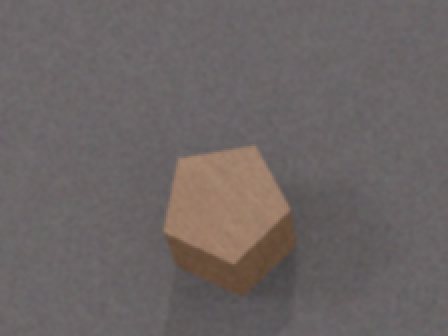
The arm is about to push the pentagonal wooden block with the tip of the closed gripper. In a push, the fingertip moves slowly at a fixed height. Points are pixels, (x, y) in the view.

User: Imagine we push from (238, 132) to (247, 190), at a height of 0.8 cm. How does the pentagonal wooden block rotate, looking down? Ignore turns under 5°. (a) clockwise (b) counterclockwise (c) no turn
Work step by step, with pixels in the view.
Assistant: In the view, it goes mostly down.
The center of mass is at (229, 219). Projected to the push's height, it's at (231, 228).
The push's line passes right of the center of mass.
Pushing down, right of the center of mass, turns it clockwise.
Answer: a
